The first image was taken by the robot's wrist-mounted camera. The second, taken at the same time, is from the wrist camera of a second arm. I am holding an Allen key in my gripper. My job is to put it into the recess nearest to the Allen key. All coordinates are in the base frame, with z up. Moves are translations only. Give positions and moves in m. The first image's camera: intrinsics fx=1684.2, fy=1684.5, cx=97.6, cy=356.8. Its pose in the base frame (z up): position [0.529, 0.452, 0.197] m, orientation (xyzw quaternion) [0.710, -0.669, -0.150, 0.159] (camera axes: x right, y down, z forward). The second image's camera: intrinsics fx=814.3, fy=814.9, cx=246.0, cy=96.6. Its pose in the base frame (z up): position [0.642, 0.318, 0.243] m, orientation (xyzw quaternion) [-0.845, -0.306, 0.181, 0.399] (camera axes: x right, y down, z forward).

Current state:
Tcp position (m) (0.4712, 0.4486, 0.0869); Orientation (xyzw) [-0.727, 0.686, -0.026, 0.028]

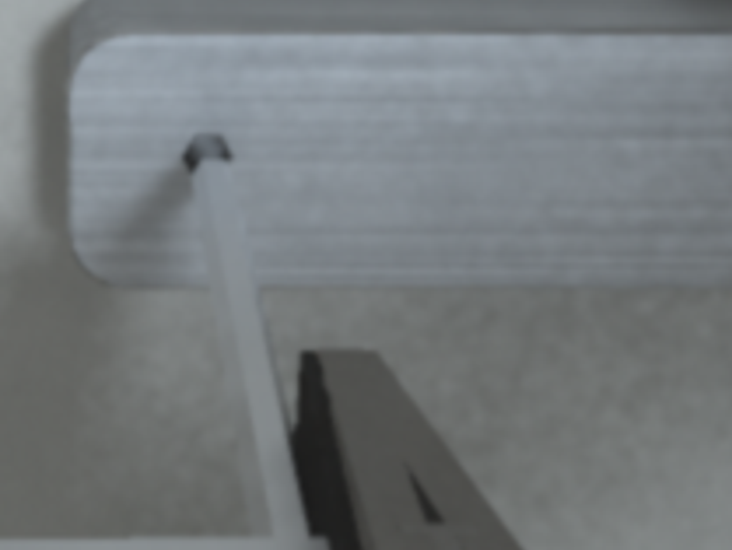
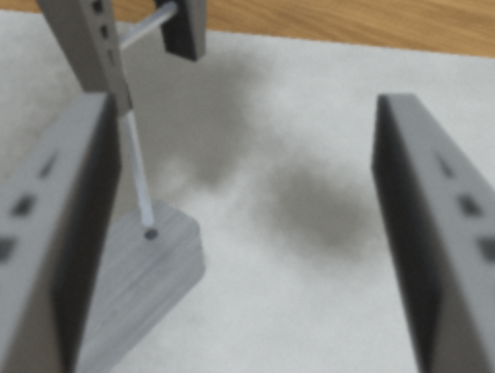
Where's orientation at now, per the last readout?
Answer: [-0.727, 0.686, -0.026, 0.028]

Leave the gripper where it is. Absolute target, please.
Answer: (0.4712, 0.4486, 0.0869)
